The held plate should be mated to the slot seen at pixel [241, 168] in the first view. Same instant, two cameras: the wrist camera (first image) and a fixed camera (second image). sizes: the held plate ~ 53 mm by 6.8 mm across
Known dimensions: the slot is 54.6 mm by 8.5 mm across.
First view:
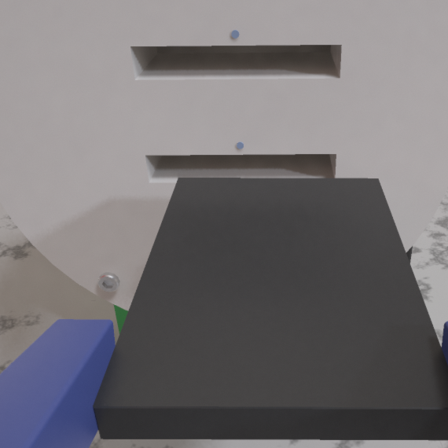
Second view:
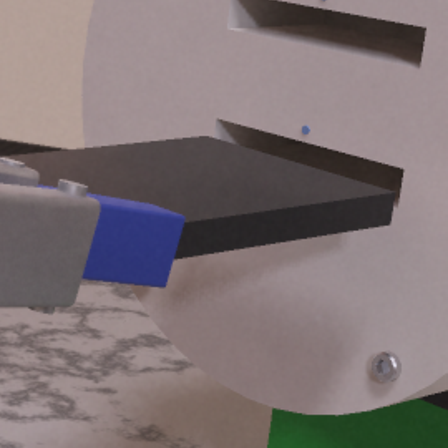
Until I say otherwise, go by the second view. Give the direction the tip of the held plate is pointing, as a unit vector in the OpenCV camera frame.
[0.81, -0.13, 0.56]
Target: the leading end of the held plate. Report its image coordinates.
(294, 177)
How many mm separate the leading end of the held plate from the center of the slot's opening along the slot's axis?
14.5 mm
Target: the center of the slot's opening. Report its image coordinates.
(302, 160)
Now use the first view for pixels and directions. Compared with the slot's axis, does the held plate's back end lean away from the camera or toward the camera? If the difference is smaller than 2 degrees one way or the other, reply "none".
none
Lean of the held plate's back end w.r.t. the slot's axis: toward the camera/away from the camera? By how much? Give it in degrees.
0 degrees
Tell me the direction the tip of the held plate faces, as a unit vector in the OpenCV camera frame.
[0.00, -0.53, 0.85]
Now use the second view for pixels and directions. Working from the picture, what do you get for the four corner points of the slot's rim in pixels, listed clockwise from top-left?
(216, 118), (404, 169), (397, 208), (212, 153)
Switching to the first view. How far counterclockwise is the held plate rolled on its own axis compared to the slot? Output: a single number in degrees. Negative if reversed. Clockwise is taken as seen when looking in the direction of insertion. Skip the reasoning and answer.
-1
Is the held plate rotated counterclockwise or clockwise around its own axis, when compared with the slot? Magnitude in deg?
1 degree clockwise
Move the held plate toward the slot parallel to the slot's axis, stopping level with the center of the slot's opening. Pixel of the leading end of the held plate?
(278, 168)
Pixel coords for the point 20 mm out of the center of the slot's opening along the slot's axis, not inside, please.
(237, 197)
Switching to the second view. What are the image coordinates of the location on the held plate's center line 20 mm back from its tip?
(228, 186)
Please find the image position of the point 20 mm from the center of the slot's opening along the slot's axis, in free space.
(239, 168)
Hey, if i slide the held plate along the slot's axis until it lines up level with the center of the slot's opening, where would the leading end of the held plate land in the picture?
(339, 171)
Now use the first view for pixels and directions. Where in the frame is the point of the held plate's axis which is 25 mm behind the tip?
(278, 234)
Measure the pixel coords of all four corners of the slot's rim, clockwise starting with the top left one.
(145, 155), (336, 153), (335, 181), (149, 182)
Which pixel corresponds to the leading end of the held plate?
(278, 189)
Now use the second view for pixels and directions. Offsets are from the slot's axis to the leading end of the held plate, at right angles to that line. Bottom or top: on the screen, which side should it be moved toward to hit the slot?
top
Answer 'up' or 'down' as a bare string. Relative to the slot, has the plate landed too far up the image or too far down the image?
down
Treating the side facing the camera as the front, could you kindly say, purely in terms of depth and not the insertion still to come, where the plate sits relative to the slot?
In front of it
